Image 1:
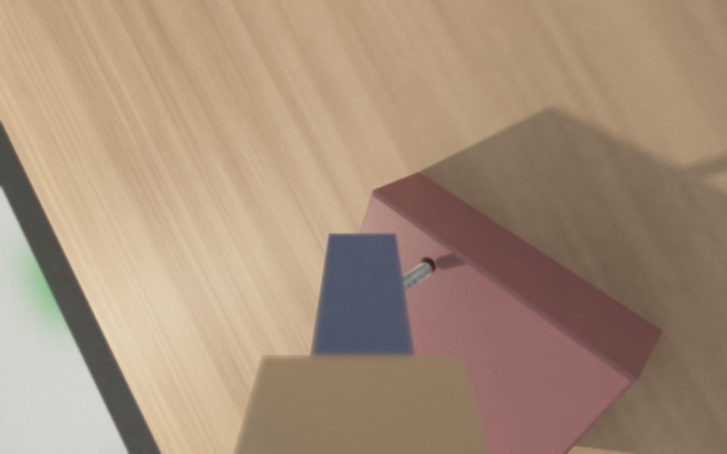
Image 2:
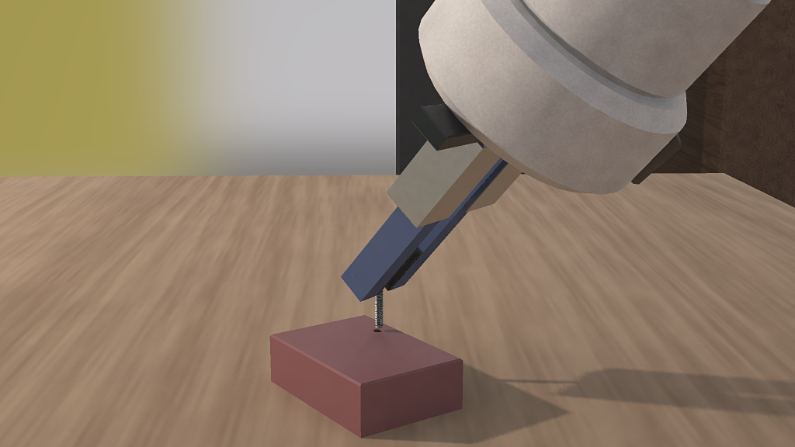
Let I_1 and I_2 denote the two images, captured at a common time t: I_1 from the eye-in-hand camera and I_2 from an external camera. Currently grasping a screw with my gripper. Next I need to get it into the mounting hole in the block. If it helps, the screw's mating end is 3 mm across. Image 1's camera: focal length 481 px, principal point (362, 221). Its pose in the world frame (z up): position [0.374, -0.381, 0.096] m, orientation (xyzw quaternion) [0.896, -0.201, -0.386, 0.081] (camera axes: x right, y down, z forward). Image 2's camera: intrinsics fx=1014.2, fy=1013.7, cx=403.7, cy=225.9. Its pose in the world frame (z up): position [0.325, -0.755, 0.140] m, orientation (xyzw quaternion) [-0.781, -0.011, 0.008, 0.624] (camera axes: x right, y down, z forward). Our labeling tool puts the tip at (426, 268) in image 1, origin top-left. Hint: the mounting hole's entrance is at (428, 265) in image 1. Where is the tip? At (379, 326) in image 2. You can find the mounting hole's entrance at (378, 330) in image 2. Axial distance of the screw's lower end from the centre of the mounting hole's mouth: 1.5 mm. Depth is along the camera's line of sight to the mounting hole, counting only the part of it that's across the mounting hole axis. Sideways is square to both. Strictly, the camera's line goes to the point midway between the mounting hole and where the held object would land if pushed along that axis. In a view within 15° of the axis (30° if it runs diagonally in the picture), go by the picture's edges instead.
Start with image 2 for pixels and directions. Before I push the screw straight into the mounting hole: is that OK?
Yes. It's lined up and straight, so slide it straight in.
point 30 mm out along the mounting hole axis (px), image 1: (328, 329)
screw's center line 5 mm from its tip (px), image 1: (412, 277)
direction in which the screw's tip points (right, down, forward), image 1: [0.66, -0.30, 0.69]
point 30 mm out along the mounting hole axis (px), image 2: (377, 252)
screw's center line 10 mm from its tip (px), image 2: (379, 301)
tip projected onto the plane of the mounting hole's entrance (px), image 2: (379, 330)
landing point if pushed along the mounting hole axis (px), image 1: (430, 266)
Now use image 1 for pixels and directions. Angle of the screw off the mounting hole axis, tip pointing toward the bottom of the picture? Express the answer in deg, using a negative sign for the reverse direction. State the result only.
0.0
